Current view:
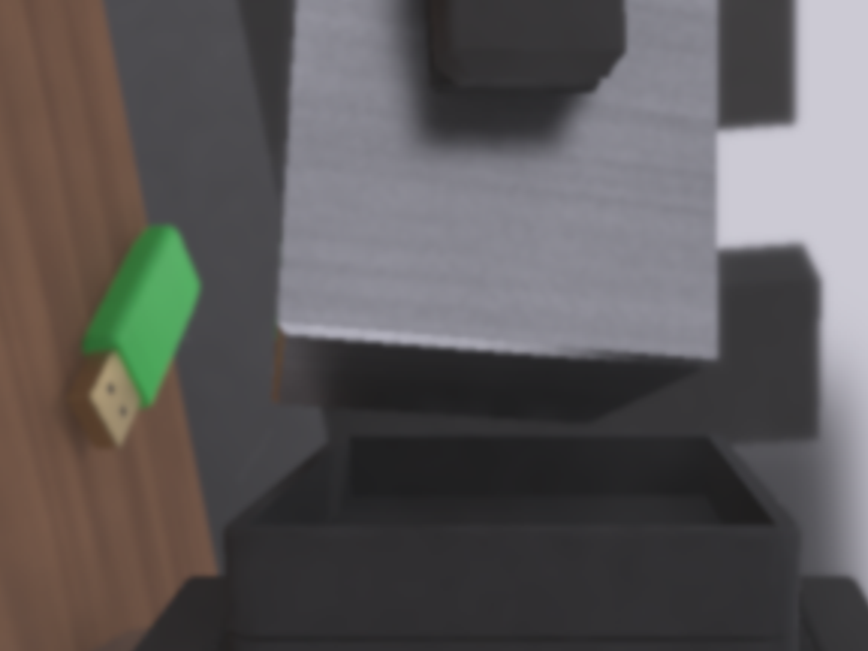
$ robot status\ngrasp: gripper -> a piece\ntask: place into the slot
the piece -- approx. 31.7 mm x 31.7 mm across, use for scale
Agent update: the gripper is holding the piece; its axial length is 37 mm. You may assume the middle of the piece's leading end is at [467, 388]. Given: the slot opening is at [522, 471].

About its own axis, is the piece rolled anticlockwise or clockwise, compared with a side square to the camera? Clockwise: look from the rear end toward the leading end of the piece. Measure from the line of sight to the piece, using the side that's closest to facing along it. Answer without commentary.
anticlockwise
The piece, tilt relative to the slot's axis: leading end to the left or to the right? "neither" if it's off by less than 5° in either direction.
neither
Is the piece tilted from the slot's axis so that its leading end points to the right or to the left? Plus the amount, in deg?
2.3° left
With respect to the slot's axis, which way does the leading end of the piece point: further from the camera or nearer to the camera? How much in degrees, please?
17.7° nearer
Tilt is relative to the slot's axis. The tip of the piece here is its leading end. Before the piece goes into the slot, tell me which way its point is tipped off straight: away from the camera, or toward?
Toward
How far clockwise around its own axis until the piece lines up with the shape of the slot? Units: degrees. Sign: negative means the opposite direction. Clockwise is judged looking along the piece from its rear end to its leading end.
15.6
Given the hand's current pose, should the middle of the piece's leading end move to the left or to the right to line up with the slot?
right
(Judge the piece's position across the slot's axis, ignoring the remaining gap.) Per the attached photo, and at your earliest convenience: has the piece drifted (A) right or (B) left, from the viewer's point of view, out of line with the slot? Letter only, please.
B
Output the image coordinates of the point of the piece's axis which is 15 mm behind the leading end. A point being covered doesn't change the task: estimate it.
[473, 217]
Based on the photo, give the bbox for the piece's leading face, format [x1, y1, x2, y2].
[277, 333, 706, 424]
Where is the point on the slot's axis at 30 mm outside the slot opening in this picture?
[519, 117]
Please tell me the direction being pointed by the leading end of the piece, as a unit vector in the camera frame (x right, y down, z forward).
[-0.02, 0.99, -0.14]
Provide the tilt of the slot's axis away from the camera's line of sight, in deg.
78.3
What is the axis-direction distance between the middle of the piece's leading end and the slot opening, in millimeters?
8
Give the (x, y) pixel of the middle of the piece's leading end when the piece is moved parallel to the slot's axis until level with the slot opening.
[468, 476]
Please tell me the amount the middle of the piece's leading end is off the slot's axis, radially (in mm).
5
